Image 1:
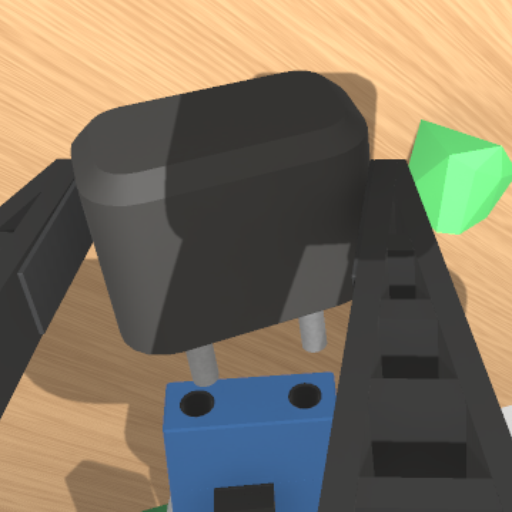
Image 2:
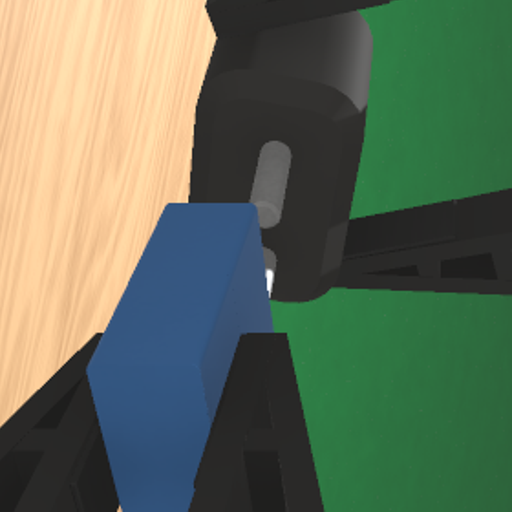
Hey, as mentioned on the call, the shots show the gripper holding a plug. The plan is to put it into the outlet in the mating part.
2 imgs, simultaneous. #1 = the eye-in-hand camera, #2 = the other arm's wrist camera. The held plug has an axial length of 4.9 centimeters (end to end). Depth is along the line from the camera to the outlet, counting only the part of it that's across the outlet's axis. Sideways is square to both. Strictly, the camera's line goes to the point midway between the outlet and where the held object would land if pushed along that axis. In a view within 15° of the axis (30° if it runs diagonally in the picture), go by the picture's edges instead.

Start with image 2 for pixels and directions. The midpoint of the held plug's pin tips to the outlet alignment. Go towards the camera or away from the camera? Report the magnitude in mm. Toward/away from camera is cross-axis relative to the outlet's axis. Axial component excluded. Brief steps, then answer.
Image 2: leading end at (256, 272), outlet at (227, 305)
Image 1: leading end at (261, 362), outlet at (251, 399)
Let g be the gap along the axis, d the offset away from image 2's camera, and s the offset to the right in image 2
s ≈ 2.2 mm
In image 2 it looks 5.6 mm out along the axis: 0.57 g - 0.82 d + 0.01 s = 5.6
In image 1 it looks 6.1 mm out along the axis: 0.65 g + 0.28 d - 0.71 s = 6.1
Solving: g = 11.3 mm, d = 1.1 mm
Final answer: towards, 1.1 mm

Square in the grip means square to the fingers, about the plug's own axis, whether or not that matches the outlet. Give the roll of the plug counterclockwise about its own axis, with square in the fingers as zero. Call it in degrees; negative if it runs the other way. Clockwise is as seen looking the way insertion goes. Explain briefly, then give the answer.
Across its leading end, its midline runs from (241, 269) to (271, 274)
Square in the fingers, that would run from (242, 275) to (270, 269)
So it's rolled about 25° counterclockwise
Final answer: 25

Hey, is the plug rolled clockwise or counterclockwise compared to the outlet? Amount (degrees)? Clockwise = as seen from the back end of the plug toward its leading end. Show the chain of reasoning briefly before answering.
Across its leading end, its midline runs from (241, 269) to (271, 274)
Matched to the outlet, that would run from (241, 272) to (271, 272)
So it's rolled about 13° counterclockwise
Final answer: counterclockwise, 13°

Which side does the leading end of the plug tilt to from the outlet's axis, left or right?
right

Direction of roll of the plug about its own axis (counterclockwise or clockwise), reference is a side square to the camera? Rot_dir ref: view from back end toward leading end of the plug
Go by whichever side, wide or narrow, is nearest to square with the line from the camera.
clockwise

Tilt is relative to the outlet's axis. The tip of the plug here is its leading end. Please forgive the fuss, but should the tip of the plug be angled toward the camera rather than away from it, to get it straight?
Yes

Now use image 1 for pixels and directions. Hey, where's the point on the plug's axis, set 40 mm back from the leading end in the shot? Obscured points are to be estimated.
(227, 171)

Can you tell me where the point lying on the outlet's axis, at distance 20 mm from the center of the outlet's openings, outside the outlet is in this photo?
(249, 320)

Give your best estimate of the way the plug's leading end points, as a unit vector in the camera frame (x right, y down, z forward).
[0.02, 0.82, 0.57]

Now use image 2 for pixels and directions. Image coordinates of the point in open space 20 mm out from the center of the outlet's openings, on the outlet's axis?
(253, 230)

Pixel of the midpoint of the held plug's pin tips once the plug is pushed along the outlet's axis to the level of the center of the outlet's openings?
(241, 317)

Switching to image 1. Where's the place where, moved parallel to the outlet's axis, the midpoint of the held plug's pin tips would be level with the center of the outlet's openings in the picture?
(262, 405)

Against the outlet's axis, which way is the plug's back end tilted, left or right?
left

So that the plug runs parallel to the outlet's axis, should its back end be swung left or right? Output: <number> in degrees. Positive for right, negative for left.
6
